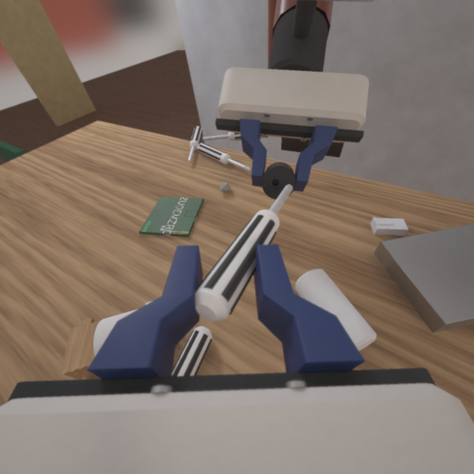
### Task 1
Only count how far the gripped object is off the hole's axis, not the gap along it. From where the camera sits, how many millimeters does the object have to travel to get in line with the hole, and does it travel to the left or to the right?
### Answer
10 mm, to the left
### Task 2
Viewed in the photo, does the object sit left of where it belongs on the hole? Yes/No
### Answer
No
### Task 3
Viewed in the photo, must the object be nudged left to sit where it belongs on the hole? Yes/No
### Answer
Yes
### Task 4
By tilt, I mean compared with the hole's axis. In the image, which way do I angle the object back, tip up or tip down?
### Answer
Tip down
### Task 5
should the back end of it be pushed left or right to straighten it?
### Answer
right
